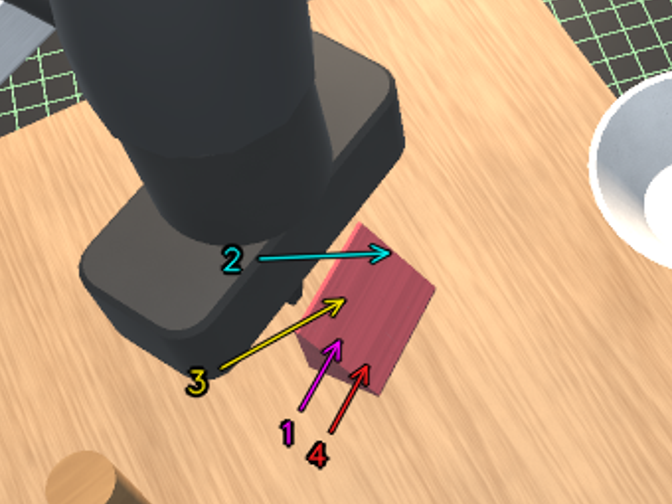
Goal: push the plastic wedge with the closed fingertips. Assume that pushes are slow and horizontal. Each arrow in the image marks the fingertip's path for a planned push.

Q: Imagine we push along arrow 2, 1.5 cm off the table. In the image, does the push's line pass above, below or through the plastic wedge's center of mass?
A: Above it

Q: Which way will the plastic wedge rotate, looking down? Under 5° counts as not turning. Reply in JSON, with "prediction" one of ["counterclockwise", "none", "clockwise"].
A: {"prediction": "clockwise"}
